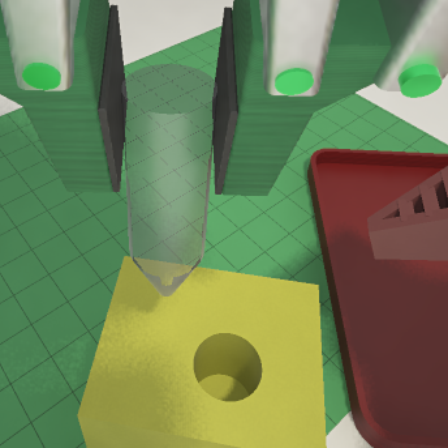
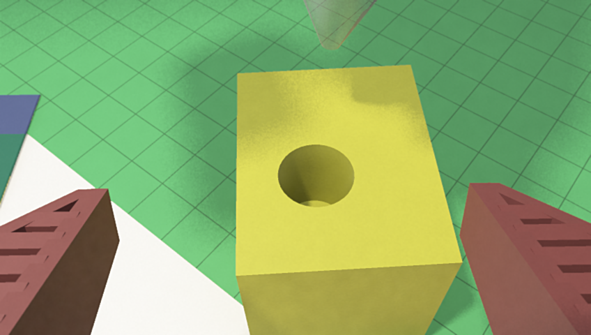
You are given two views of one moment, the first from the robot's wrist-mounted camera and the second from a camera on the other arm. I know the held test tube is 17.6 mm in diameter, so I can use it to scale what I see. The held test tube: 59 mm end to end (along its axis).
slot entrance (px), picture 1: (227, 365)
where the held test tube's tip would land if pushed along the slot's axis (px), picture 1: (166, 340)
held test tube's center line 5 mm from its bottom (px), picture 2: (333, 25)
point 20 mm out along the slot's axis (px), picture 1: (233, 328)
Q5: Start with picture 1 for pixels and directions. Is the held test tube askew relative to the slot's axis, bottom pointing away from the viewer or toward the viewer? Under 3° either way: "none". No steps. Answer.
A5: toward
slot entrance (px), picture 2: (316, 174)
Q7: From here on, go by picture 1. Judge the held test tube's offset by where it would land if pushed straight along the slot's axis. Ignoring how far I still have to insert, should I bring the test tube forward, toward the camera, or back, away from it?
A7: I should bring it forward.
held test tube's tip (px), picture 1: (166, 289)
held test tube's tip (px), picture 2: (330, 43)
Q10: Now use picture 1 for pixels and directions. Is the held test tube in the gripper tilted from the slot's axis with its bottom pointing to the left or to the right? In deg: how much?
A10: 0°
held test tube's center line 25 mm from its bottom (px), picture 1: (167, 218)
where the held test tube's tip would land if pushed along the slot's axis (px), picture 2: (326, 119)
